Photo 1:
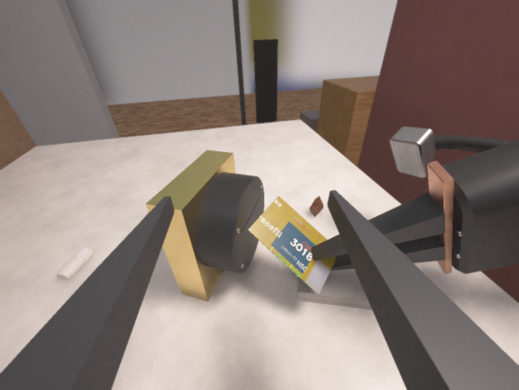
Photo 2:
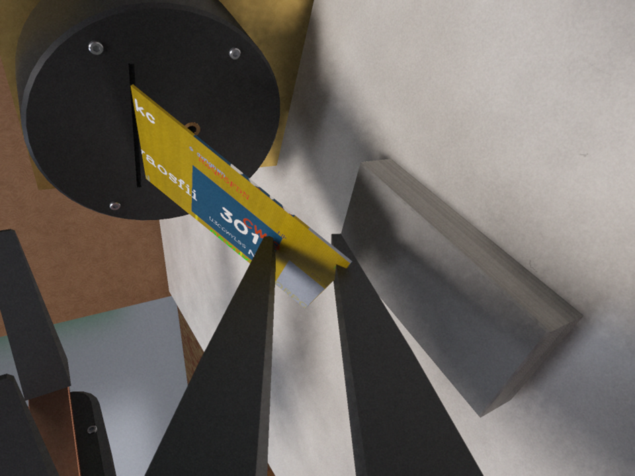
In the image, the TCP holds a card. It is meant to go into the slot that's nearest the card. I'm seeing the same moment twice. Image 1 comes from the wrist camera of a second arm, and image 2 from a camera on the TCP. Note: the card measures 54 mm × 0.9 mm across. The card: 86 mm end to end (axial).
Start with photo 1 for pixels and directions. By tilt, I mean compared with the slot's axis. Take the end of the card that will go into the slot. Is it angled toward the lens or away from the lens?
Toward the lens

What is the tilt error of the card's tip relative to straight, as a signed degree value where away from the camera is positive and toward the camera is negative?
-13.4°

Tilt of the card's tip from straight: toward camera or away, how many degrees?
Toward, 13.4°

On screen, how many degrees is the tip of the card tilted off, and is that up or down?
32.6°, up

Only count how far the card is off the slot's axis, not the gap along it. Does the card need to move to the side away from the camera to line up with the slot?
No

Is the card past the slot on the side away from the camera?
Yes

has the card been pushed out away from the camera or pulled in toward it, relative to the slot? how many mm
pushed out away from the camera, 3.6 mm

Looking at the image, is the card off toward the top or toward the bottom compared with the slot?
It's off toward the top of the image.
